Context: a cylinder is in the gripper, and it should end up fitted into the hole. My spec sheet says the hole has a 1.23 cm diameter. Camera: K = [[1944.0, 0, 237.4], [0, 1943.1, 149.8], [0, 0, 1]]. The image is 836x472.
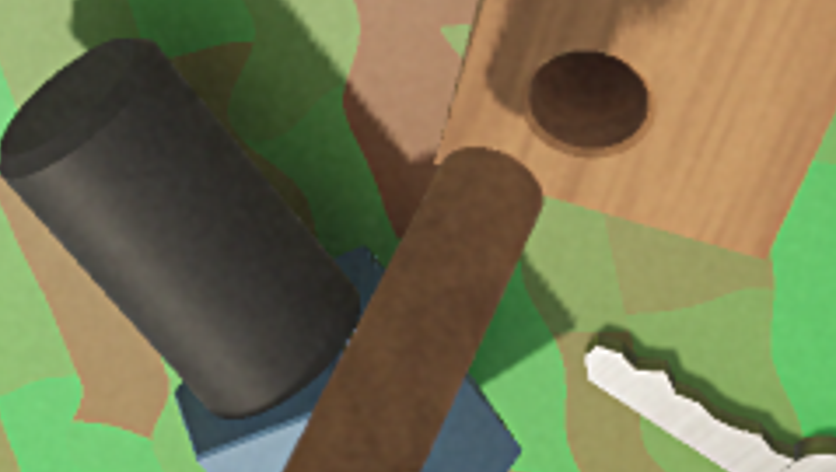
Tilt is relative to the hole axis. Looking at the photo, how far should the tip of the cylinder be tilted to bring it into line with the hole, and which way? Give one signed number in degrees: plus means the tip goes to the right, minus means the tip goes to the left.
-10°

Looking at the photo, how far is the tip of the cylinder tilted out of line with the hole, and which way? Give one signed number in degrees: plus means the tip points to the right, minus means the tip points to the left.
10°

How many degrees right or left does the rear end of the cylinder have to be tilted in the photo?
10° right.

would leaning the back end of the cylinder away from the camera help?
no

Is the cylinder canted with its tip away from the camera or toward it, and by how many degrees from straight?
Tip toward the camera, 10°

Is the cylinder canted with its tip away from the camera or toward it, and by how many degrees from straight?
Tip toward the camera, 10°

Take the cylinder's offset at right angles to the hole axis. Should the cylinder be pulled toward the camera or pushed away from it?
pulled

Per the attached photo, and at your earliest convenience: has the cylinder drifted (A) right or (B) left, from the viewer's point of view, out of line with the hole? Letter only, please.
B

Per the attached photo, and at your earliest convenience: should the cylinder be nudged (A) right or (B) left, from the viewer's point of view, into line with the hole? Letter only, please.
A

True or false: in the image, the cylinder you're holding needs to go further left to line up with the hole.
False
